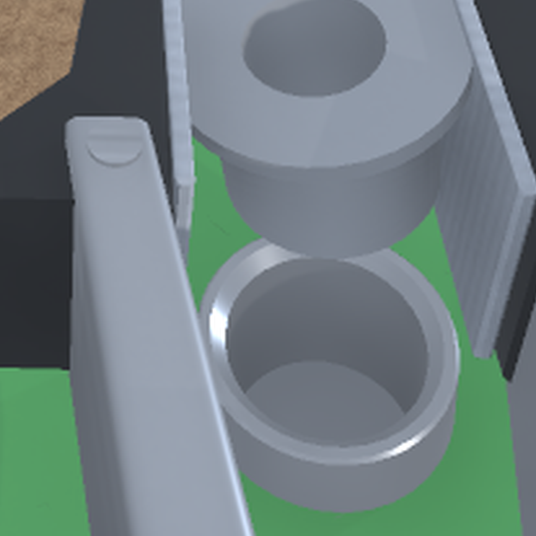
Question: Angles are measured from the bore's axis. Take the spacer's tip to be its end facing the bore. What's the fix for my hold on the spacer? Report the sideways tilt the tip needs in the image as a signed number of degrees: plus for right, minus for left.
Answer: -6.2°
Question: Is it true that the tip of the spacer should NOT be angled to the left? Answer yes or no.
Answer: no
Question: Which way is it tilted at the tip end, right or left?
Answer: right
